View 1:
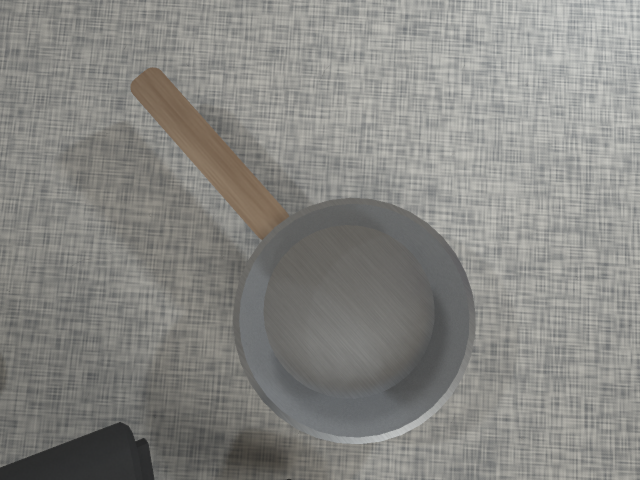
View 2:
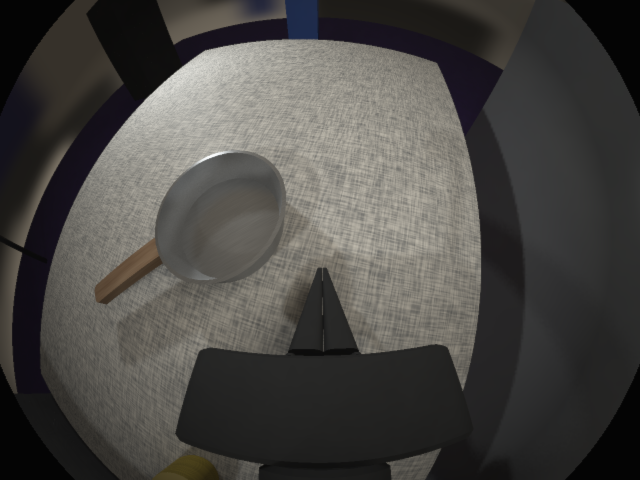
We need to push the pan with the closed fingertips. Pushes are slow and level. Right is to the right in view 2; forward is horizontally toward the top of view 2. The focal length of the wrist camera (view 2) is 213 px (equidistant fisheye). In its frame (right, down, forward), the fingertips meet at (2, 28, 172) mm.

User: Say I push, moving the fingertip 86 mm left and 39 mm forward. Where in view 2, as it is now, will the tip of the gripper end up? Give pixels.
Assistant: (230, 231)

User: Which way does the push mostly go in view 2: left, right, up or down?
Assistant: left

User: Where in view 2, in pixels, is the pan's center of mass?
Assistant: (213, 224)

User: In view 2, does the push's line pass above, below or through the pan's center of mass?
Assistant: Through it

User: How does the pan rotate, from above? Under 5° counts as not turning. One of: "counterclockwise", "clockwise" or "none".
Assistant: none

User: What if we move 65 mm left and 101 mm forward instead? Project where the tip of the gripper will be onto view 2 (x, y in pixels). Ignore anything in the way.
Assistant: (259, 175)
